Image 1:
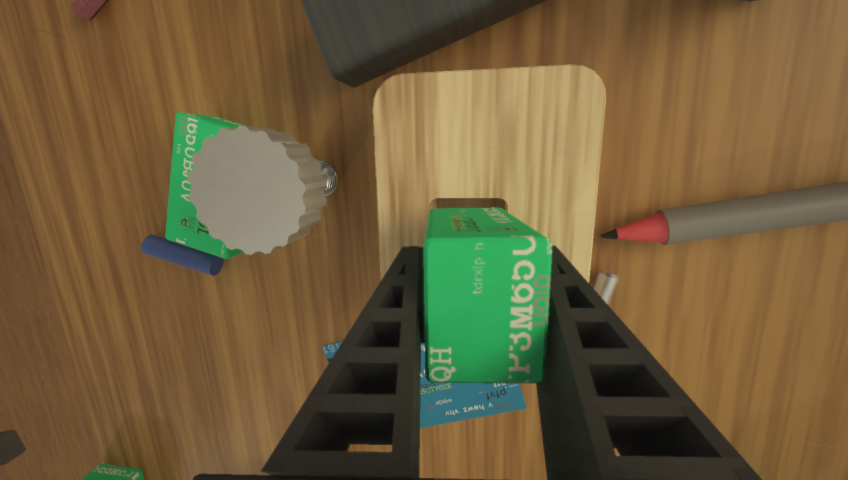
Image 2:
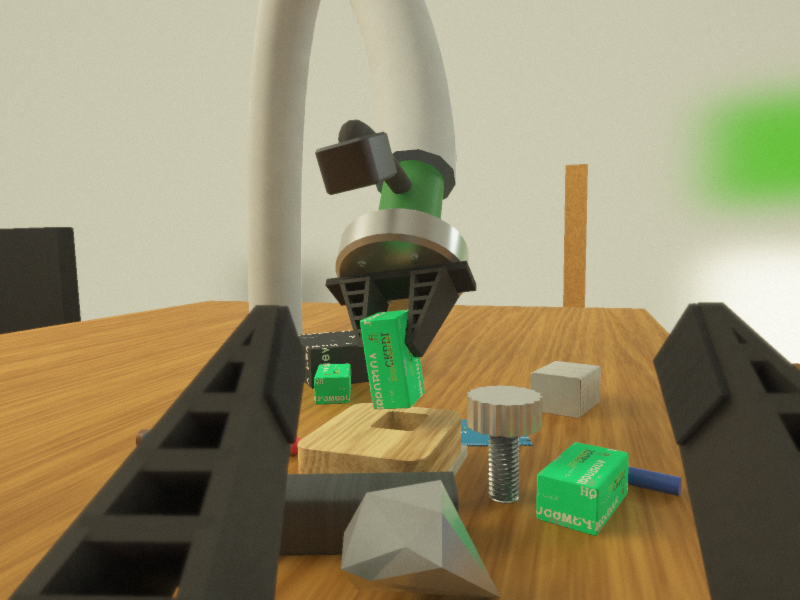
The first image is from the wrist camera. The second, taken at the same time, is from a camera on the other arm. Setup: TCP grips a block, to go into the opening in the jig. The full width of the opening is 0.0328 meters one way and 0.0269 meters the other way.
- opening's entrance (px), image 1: (467, 244)
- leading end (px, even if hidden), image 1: (465, 253)
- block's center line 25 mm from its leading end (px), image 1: (473, 274)
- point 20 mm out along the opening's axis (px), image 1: (464, 260)
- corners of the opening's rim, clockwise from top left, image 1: (428, 198), (508, 198), (505, 290), (430, 287)
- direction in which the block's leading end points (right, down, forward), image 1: [0.04, -0.21, 0.98]
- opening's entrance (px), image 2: (400, 420)
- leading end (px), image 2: (399, 401)
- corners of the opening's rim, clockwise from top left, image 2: (368, 427), (388, 410), (429, 414), (413, 431)
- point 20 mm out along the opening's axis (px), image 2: (399, 387)
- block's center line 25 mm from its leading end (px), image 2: (393, 360)
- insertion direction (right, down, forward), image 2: [0.02, 0.99, 0.11]
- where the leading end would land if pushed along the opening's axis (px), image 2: (400, 420)
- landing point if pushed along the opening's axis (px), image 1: (467, 244)

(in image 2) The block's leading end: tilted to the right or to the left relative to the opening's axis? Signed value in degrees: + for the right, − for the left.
7

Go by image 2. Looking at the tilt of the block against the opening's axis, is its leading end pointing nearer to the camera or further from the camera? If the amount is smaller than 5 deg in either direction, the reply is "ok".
ok

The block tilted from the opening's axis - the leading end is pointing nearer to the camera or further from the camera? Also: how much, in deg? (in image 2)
0 deg
